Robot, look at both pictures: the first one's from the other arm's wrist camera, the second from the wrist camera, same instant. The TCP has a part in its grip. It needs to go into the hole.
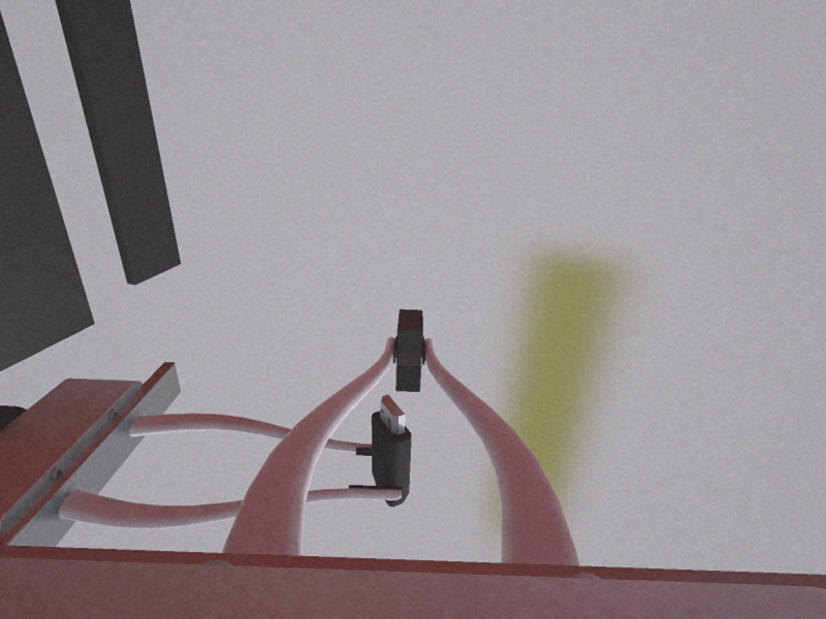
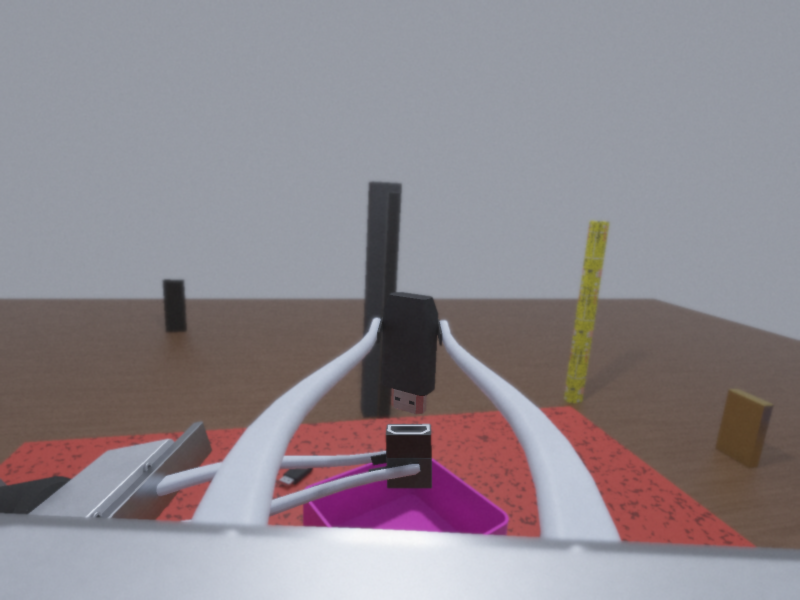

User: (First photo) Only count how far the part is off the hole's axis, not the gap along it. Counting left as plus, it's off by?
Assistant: 6.1 mm
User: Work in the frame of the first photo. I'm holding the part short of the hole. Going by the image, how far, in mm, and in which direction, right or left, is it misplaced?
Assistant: 6.1 mm, left
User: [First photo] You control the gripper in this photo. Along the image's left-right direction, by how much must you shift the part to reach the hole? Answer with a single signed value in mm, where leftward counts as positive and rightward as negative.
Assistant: -6.1 mm
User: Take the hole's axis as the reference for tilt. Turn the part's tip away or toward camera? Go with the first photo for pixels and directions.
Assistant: away
